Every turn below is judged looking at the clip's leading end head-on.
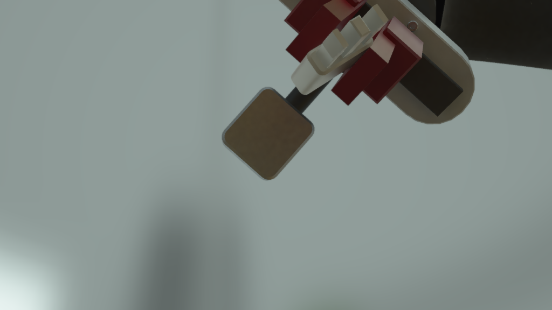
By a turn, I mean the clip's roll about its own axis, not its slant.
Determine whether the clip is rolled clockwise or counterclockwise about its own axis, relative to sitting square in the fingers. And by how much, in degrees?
15 deg clockwise
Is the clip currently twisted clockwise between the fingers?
yes
